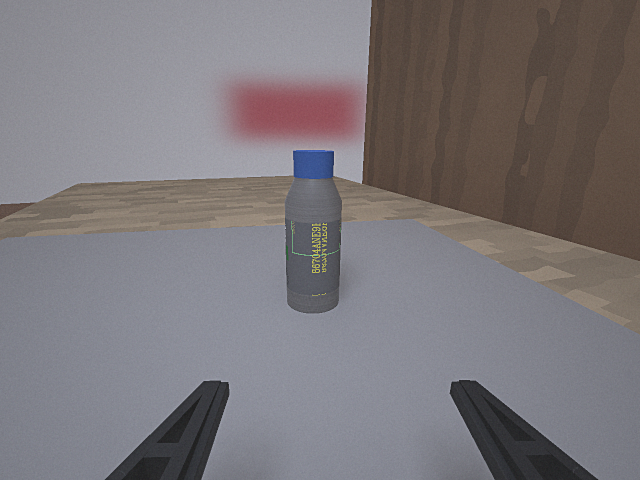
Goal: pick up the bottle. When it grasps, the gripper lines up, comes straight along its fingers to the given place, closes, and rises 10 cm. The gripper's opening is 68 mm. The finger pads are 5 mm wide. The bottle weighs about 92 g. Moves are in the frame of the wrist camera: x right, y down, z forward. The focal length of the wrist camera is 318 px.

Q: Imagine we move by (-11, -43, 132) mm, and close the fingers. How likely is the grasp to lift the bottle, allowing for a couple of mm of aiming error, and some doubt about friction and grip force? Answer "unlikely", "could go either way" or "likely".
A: could go either way
